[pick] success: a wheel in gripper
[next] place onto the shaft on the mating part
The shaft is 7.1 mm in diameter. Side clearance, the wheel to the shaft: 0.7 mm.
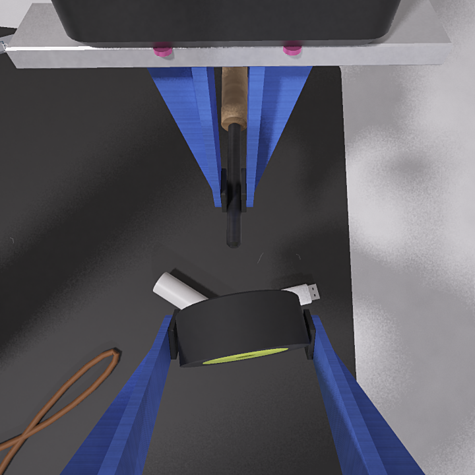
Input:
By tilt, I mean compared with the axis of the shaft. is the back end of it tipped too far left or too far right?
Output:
right
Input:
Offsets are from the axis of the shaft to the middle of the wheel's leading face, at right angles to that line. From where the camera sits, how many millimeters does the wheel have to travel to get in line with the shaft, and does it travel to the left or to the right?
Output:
2 mm, to the left
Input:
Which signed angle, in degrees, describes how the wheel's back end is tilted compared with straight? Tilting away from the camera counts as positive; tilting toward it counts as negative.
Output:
-6°
